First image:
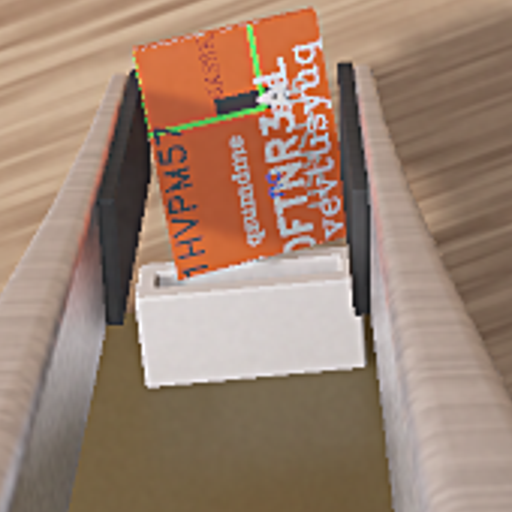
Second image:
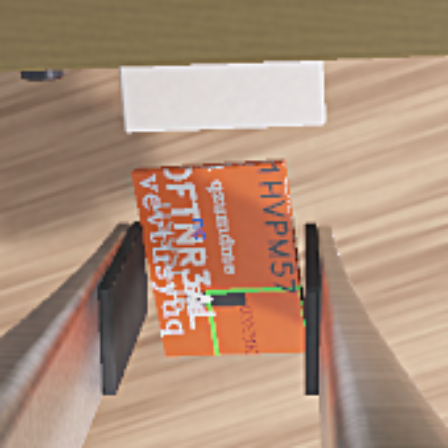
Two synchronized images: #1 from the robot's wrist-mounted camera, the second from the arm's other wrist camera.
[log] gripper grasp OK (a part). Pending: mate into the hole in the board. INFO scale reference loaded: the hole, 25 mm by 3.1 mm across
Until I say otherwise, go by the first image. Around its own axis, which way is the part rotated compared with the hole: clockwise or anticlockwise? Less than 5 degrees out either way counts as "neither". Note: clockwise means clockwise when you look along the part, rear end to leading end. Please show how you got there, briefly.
Across its leading end, its midline runs from (177, 277) to (352, 232)
Matched to the hole, that would run from (177, 269) to (354, 240)
So it's rolled about 11° anticlockwise
So: Anticlockwise

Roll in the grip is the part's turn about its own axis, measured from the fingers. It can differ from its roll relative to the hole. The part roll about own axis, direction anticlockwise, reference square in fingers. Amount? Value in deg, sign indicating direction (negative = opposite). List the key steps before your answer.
Across its leading end, its midline runs from (177, 277) to (352, 232)
Square in the fingers, that would run from (177, 269) to (354, 240)
So it's rolled about 11° anticlockwise
So: 11

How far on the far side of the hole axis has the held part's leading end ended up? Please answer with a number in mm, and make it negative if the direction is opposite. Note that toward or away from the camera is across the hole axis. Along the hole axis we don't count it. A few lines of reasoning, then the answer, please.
The first image: leading end at (265, 254), hole at (247, 271)
The second image: leading end at (207, 165), hole at (227, 124)
Let g be the gap along the axis, d the offset away from the first image's camera, and s the offset to the right in the first image
s ≈ 2.7 mm
In the first image it looks 1.8 mm out along the axis: 0.84 g + 0.54 d = 1.8
In the second image it looks 6.1 mm out along the axis: 0.98 g - 0.17 d - 0.03 s = 6.1
Solving: g = 5.4 mm, d = -5.1 mm
So: -5.1

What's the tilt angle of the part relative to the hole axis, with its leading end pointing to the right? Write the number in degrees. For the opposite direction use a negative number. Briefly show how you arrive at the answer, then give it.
Leading end at (265, 254)
30 mm back along its center line: (227, 43)
If it were straight, that would be at (244, 47)
The difference has a component of 17.2 px to the left
At about 7.82 px/mm, that's 17.2 / 7.82 = 2.2 mm
Its rear end leans asin(2.2 / 30) = 4° that way, so its leading end points to the right
So: 4

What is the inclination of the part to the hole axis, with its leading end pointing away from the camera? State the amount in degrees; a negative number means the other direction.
-4

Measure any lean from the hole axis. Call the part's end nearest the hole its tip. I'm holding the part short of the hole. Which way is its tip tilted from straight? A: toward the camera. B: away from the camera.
A
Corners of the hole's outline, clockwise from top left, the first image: (158, 273), (337, 256), (338, 269), (156, 286)
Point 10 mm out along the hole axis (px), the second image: (231, 186)
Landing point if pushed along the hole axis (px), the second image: (205, 130)
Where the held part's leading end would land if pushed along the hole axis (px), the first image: (269, 289)

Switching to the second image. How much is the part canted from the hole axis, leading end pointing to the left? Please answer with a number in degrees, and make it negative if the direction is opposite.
5

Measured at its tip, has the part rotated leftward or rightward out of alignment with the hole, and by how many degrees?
Leftward, 5°

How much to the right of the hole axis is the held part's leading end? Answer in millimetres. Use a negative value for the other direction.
-3.4

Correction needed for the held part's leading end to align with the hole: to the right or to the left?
Right
